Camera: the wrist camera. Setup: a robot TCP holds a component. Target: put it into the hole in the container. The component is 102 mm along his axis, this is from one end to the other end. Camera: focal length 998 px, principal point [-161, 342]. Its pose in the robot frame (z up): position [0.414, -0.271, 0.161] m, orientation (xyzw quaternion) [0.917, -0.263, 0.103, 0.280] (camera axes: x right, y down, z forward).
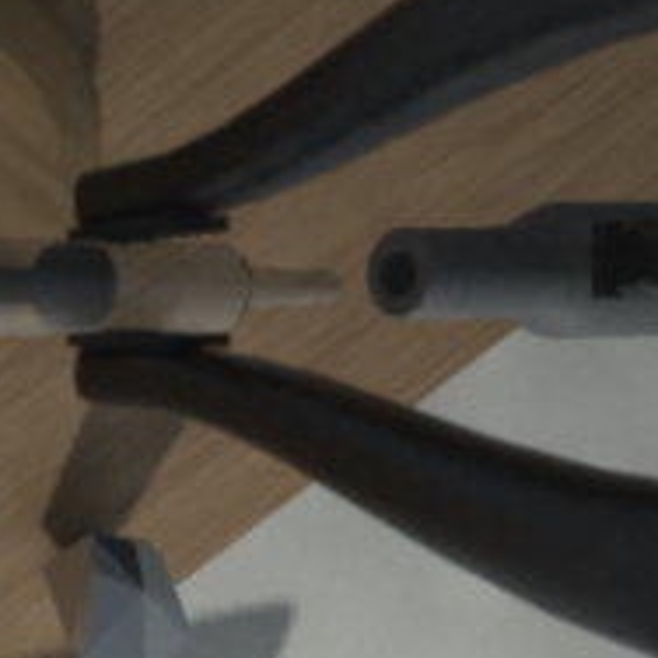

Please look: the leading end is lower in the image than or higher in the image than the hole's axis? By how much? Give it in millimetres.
Lower, 1.7 mm

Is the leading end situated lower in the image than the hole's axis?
Yes

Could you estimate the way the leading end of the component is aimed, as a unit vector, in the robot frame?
[0.80, -0.59, -0.01]

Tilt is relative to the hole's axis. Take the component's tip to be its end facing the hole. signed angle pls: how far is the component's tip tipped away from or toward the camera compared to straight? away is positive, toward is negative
+11.0°

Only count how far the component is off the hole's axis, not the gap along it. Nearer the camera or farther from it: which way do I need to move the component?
Nearer the camera.

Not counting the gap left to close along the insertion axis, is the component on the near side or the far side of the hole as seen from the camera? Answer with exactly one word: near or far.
far

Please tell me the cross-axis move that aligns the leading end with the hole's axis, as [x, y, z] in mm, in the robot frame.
[1.8, 5.4, 7.6]

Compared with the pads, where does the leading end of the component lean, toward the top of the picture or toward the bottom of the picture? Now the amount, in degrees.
0.0°

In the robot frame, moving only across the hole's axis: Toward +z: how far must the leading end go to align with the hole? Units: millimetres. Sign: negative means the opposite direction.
7.6

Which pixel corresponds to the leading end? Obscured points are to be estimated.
[328, 287]

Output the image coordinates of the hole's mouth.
[397, 273]

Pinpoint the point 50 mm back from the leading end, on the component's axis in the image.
[43, 286]

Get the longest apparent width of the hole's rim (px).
49 px

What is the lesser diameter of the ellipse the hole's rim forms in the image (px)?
36 px

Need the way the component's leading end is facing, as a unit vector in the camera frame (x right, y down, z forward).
[0.93, -0.02, 0.38]

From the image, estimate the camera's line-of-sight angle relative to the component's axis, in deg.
41.8°

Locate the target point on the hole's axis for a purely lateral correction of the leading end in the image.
[373, 274]

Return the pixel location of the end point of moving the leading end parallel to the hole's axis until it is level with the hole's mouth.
[350, 286]
